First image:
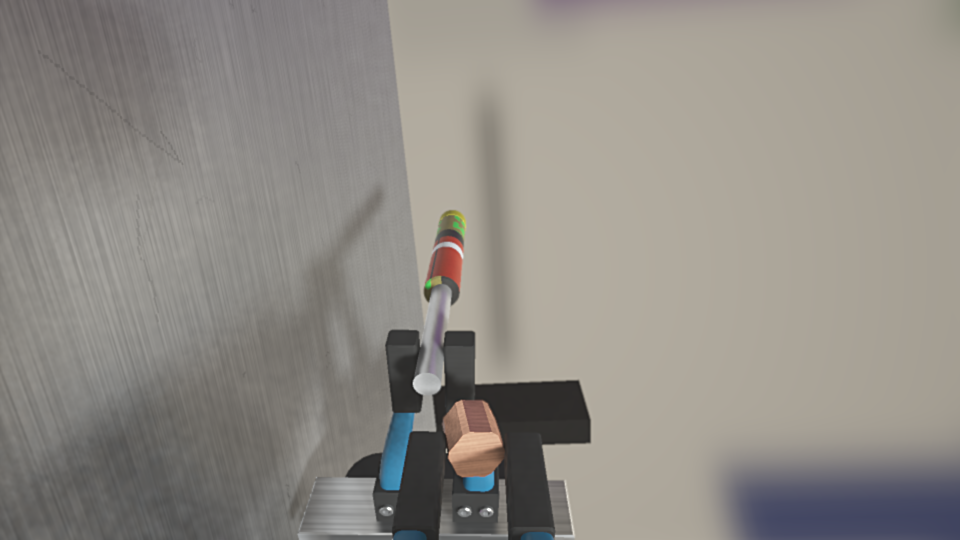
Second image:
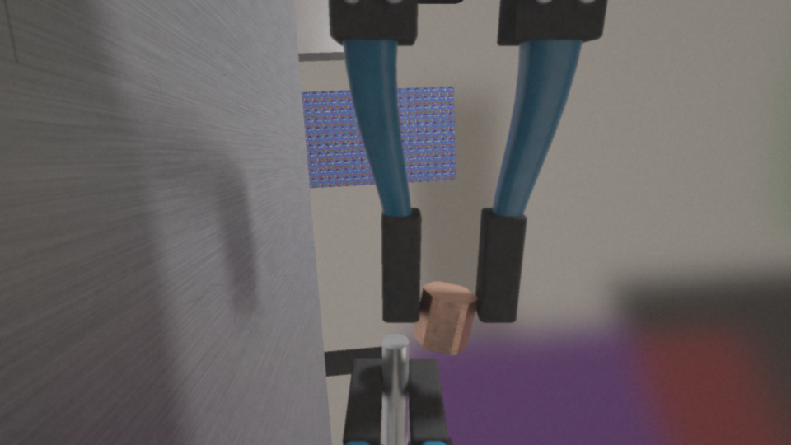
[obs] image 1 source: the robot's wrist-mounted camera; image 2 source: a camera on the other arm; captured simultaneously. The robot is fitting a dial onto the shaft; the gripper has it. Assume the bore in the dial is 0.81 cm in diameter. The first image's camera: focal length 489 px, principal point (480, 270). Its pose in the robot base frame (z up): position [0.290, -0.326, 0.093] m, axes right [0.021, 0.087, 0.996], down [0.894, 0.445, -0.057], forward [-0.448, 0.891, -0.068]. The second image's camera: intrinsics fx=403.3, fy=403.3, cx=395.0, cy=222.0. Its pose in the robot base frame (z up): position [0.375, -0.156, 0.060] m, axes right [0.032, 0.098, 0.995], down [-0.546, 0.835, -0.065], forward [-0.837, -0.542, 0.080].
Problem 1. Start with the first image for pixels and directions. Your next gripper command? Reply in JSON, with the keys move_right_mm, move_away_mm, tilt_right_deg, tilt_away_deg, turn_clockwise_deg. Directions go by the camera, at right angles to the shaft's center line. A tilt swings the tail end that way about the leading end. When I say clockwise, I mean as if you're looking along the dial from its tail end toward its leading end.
{"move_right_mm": -12.5, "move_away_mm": -6.9, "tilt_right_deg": -10, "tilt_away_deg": 7, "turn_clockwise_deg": 0}
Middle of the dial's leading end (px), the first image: (468, 420)
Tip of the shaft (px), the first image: (427, 384)
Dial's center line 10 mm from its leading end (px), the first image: (474, 444)
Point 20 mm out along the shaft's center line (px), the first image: (418, 435)
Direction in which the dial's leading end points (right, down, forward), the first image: [-0.18, -0.32, 0.93]
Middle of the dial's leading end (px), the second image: (439, 340)
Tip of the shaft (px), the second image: (395, 341)
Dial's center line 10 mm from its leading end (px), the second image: (447, 306)
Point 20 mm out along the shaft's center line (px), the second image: (395, 279)
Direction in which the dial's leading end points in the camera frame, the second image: [-0.18, 0.96, 0.21]
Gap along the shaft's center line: 6 mm
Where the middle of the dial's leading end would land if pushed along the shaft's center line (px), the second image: (438, 358)
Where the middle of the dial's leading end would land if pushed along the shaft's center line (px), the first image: (469, 407)
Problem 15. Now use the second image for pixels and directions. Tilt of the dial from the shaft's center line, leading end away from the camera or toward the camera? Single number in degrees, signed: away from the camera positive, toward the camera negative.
-6.5
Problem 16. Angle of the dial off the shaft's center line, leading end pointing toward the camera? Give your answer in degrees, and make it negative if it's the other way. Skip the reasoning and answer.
6.5
